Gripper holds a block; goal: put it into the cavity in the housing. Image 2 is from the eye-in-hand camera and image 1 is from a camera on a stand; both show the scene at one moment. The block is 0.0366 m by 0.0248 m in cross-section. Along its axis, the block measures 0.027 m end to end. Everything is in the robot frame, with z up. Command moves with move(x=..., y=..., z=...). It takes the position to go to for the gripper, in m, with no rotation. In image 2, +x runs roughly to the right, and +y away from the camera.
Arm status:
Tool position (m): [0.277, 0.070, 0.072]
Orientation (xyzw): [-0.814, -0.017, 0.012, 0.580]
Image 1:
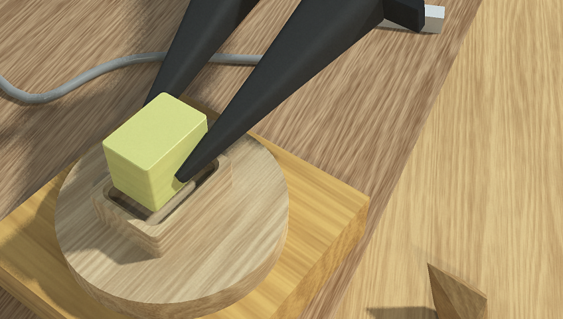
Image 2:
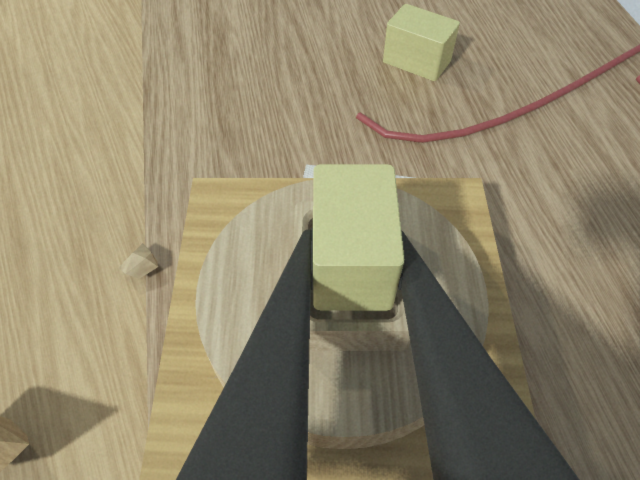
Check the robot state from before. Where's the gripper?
[0.277, 0.070, 0.072]
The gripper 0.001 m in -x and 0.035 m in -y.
move(x=0.276, y=0.035, z=0.072)
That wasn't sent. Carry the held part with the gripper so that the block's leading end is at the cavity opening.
move(x=0.277, y=0.071, z=0.070)
